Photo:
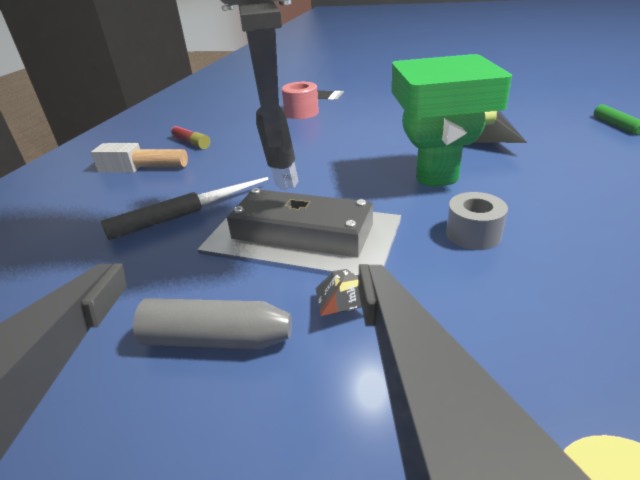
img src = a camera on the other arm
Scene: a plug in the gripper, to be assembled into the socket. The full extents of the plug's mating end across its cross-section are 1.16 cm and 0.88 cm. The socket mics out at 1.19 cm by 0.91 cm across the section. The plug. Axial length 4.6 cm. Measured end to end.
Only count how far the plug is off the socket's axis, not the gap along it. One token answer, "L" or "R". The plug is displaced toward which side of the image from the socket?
L
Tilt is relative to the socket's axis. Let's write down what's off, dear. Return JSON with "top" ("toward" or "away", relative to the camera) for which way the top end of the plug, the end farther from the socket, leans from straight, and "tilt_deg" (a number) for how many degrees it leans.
{"top": "toward", "tilt_deg": 9}
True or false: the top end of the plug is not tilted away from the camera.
True
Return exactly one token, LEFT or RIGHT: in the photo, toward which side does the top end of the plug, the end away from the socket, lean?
LEFT
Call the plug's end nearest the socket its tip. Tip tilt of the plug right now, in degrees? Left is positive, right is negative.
-6°
